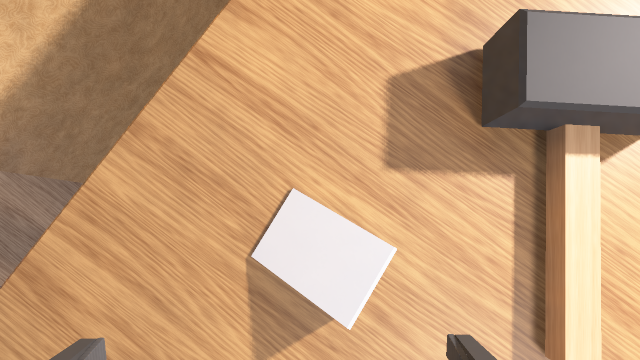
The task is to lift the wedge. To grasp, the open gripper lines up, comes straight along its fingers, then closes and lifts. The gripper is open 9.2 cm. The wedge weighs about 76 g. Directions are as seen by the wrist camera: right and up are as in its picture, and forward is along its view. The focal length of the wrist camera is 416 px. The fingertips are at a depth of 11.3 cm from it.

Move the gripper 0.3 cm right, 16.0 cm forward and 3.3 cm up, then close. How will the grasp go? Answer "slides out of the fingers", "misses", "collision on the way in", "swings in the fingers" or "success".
slides out of the fingers
